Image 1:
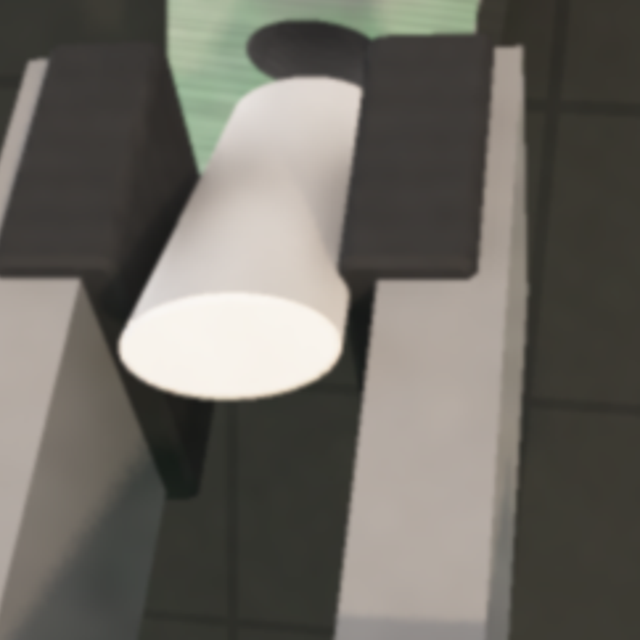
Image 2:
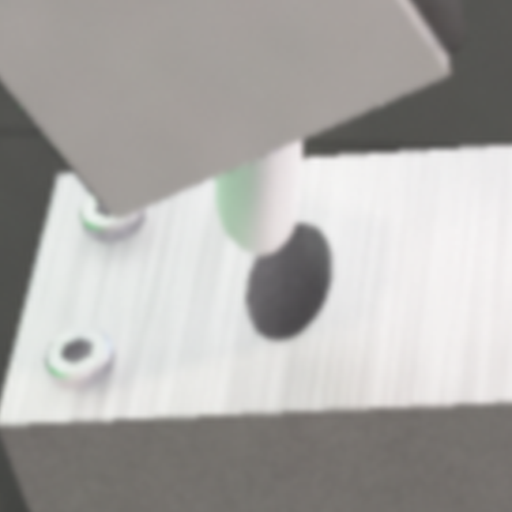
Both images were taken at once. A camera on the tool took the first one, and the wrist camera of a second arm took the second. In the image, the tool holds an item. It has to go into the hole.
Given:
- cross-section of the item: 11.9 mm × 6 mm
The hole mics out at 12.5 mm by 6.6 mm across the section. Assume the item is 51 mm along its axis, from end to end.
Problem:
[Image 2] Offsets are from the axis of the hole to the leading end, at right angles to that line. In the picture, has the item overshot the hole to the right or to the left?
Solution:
It has overshot to the left.
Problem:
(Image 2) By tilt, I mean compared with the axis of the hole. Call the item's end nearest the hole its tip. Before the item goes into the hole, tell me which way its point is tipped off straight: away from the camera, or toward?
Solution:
Away
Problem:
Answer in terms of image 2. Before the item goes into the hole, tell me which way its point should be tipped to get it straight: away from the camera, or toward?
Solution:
Toward
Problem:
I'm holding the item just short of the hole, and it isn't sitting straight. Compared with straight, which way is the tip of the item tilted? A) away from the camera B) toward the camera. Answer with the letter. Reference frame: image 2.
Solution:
A
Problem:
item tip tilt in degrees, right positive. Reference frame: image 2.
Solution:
-12
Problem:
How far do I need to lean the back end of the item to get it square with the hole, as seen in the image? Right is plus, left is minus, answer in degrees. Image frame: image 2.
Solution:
-12°
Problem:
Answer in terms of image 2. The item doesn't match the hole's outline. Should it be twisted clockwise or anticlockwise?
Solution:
clockwise
